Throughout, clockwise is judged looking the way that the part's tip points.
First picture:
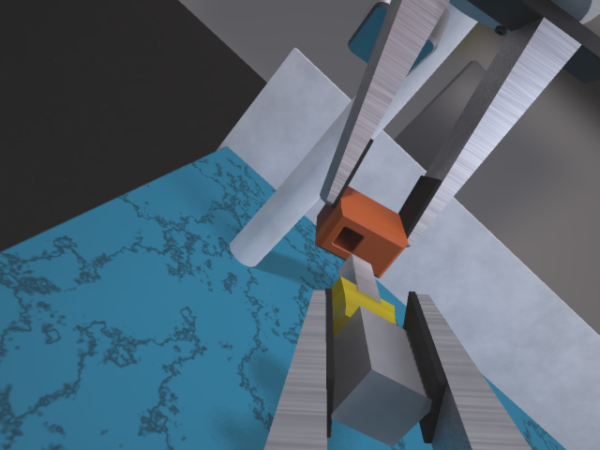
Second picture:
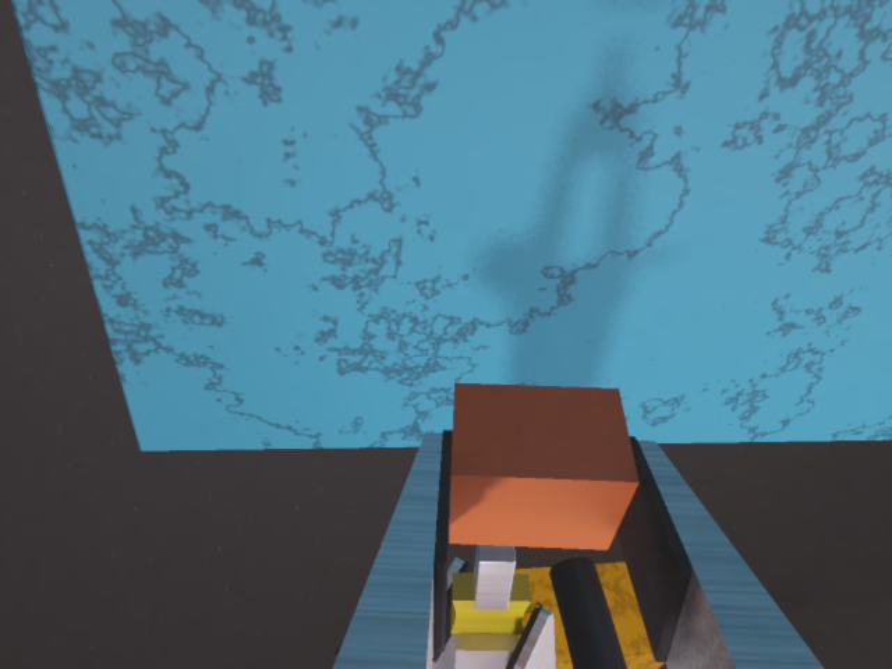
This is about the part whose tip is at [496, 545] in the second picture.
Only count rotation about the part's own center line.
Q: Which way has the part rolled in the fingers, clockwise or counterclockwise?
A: clockwise
